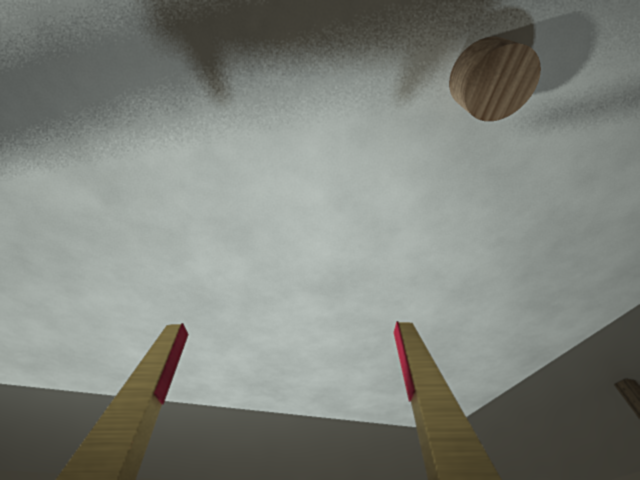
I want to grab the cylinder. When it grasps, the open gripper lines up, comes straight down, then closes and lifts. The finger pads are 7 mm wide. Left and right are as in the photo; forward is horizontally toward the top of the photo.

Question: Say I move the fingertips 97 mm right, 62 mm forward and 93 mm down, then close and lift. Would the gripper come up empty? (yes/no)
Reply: no
